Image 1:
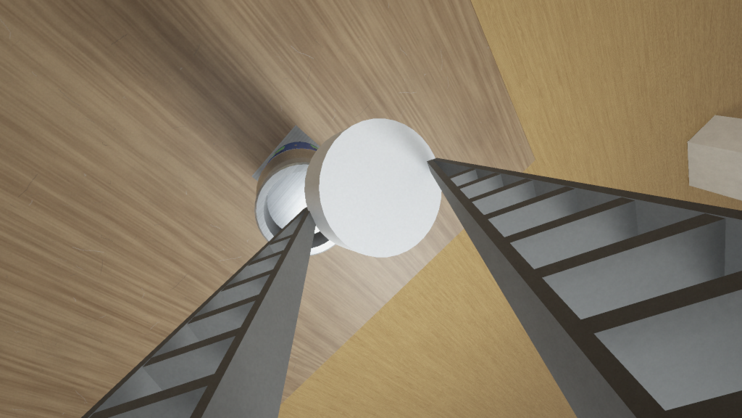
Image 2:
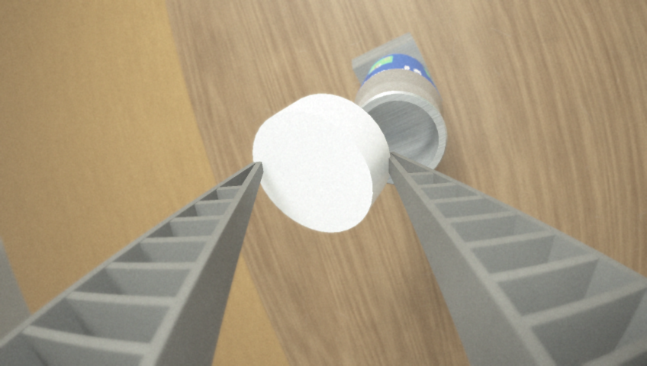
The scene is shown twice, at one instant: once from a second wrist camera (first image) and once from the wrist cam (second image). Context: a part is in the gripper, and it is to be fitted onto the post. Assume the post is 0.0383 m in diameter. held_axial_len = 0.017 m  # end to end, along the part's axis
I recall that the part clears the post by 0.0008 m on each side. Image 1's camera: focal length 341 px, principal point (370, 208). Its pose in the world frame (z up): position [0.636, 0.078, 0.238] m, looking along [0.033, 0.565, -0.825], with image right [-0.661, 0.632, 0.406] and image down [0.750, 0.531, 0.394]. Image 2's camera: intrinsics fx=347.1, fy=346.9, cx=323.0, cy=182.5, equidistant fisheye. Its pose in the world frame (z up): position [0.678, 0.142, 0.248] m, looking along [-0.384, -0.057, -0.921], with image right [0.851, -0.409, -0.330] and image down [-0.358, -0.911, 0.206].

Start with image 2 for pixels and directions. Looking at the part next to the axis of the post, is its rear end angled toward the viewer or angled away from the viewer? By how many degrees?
10° away
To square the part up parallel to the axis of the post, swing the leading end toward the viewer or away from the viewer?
away
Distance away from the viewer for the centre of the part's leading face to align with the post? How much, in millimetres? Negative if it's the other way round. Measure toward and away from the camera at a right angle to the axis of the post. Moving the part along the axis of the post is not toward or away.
-7.0
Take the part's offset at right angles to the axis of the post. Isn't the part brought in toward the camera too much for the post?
No
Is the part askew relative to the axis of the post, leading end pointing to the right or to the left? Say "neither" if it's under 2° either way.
right
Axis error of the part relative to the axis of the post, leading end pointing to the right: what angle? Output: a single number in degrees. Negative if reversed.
15
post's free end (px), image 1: (305, 211)
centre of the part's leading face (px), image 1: (363, 189)
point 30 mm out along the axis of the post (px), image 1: (308, 234)
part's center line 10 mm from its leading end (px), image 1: (376, 189)
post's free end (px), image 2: (397, 140)
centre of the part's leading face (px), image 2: (331, 153)
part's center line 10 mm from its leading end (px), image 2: (318, 166)
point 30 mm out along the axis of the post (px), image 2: (396, 174)
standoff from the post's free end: 11.2 mm
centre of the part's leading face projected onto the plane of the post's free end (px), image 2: (337, 142)
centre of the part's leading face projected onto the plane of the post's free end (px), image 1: (358, 184)
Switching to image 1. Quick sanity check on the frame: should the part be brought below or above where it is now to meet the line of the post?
Below
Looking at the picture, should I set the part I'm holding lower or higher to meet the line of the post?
lower
